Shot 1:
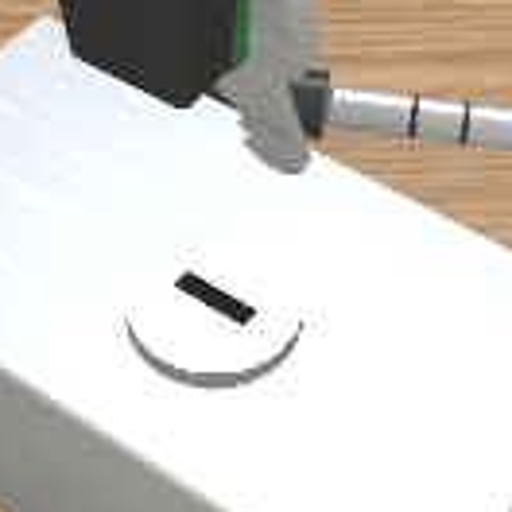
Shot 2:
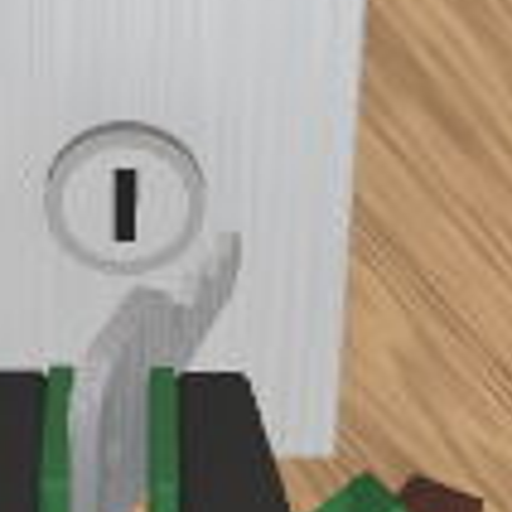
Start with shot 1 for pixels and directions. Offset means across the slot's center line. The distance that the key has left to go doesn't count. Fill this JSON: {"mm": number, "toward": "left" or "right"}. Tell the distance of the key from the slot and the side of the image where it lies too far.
{"mm": 6, "toward": "right"}
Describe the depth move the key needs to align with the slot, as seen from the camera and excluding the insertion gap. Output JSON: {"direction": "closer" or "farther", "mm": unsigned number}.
{"direction": "closer", "mm": 10}
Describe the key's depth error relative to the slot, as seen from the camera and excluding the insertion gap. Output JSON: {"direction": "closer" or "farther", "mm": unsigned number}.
{"direction": "farther", "mm": 10}
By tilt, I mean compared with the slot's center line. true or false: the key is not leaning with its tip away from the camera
false
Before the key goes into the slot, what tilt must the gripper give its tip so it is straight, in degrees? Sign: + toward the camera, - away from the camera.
+17°
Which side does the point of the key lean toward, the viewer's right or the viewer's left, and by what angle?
The viewer's right, 12°
